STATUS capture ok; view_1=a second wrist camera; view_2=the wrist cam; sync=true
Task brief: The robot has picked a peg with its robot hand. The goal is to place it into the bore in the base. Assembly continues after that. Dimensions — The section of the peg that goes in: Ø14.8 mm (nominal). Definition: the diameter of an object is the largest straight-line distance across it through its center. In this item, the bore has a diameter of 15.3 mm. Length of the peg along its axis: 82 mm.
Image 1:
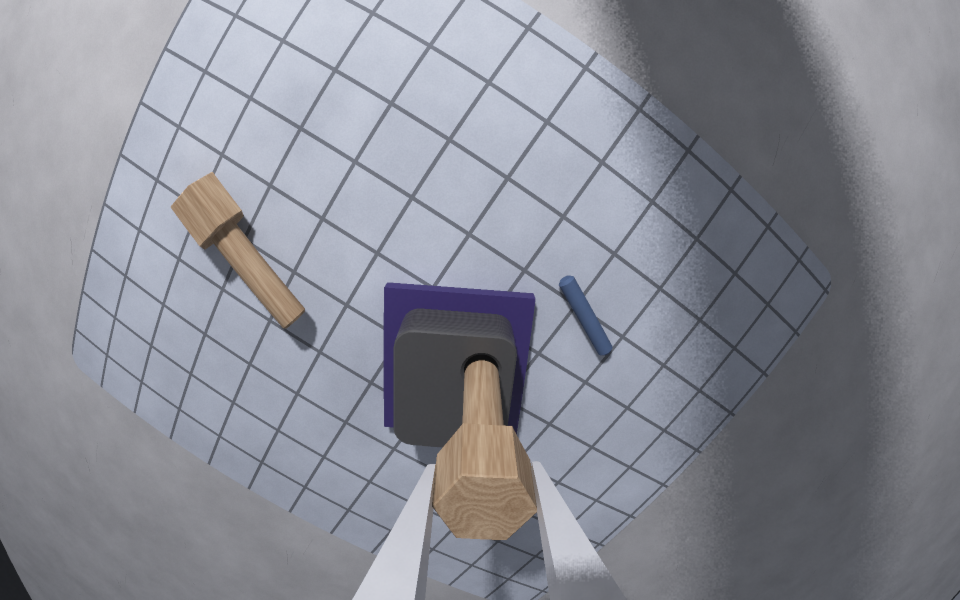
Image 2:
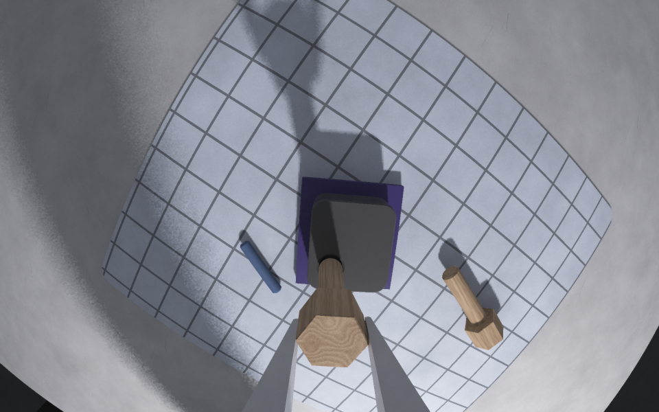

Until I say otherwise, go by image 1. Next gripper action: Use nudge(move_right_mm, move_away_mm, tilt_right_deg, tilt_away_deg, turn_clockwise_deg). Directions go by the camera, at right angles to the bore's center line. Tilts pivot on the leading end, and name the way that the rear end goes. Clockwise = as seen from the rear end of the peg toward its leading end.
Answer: nudge(-0.1, 0.0, 0, 0, 0)
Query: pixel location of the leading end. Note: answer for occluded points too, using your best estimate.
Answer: (481, 374)
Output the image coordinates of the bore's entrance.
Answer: (481, 371)
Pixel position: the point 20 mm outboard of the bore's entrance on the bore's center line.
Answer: (482, 395)
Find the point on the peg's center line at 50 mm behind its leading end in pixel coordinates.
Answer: (483, 444)
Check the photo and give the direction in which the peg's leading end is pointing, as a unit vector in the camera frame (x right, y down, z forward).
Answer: [-0.01, -0.33, 0.94]
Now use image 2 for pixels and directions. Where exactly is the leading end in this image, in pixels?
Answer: (330, 268)
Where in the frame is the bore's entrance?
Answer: (330, 266)
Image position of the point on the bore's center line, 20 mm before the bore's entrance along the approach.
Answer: (330, 279)
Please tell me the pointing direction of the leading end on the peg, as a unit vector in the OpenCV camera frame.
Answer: [-0.01, -0.19, 0.98]
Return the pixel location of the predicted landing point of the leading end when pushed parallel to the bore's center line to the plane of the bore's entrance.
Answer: (330, 266)
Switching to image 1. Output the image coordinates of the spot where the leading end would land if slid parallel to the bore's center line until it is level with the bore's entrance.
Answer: (481, 371)
